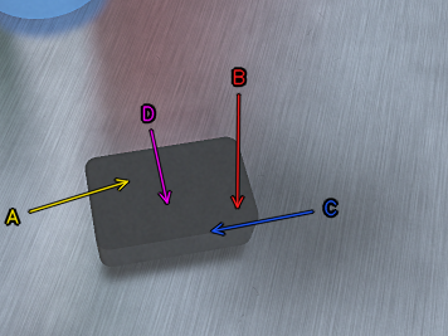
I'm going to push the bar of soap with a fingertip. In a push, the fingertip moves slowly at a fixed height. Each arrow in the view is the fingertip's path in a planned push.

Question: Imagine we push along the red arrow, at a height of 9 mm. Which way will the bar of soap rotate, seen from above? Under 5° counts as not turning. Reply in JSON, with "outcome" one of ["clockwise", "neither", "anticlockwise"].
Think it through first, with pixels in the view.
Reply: The push goes from [238, 94] to [237, 207].
In the view, it goes mostly down.
The center of mass is at [169, 201].
The push's line passes right of the center of mass.
Pushing down, right of the center of mass, turns it clockwise.
Answer: {"outcome": "clockwise"}
